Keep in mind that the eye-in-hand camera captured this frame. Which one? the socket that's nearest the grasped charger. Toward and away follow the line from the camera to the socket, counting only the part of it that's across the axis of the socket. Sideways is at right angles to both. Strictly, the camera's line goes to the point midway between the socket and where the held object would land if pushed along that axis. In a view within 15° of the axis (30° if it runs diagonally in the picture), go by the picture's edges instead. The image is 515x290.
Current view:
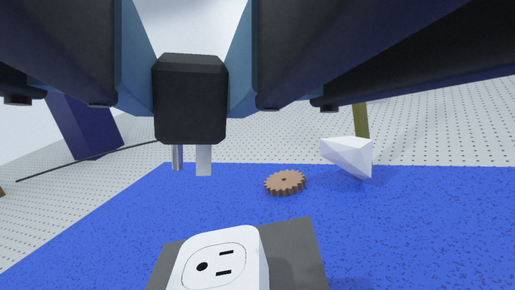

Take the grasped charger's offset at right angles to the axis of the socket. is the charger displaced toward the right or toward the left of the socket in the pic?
toward the right

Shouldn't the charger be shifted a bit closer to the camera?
Yes

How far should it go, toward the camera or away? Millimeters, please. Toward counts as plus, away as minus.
+10.6 mm

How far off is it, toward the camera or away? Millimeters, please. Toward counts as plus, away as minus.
-10.6 mm

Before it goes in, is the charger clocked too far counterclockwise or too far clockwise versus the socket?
counterclockwise

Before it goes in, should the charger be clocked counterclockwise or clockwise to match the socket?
clockwise

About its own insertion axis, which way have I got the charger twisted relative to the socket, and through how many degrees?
Counterclockwise, through 11 degrees.

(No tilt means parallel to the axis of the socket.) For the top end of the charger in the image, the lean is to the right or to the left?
right

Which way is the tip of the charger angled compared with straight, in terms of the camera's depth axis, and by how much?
Away from the camera, 8°

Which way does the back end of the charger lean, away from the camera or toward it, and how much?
Toward the camera, 8 degrees.
